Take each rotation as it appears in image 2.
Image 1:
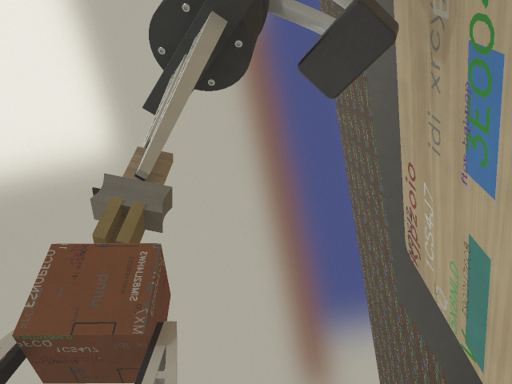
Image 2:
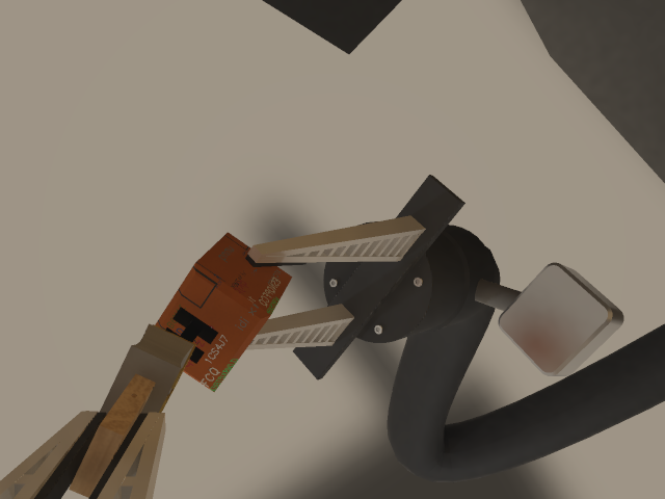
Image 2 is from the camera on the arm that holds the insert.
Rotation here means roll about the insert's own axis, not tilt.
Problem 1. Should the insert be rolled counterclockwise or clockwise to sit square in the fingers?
counterclockwise
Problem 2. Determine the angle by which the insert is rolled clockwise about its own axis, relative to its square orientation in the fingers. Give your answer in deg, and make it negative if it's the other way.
26
